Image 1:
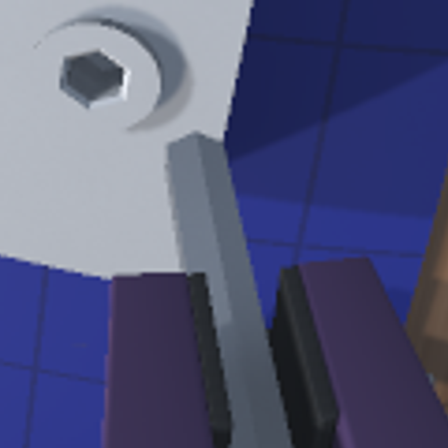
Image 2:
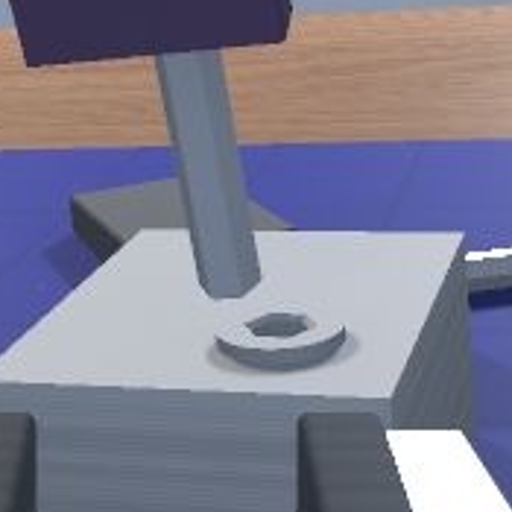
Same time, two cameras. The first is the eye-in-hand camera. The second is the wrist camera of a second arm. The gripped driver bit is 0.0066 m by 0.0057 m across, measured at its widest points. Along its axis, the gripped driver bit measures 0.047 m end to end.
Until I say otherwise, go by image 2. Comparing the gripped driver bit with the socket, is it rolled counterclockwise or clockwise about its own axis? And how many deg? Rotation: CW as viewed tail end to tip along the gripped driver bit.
Counterclockwise, 7°

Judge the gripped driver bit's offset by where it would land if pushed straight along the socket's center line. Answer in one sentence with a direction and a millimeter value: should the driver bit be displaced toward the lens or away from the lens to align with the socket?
It should be displaced 11 mm away from the lens.

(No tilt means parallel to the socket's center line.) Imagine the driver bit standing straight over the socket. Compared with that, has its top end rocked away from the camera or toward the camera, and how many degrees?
Toward the camera, 13 degrees.

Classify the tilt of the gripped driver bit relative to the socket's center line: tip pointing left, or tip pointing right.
Right
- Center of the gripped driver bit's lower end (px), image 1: [193, 153]
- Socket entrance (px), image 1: [94, 79]
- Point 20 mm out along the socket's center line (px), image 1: [52, 180]
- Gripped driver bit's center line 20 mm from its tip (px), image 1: [217, 279]
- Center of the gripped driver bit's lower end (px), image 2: [231, 285]
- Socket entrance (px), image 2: [279, 325]
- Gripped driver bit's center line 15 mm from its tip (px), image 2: [206, 155]
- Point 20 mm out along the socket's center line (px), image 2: [265, 148]
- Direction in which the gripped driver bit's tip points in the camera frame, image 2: [0.18, 0.91, 0.37]
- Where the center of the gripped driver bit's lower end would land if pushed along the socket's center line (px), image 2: [238, 366]
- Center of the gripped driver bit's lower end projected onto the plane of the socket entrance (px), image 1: [203, 110]
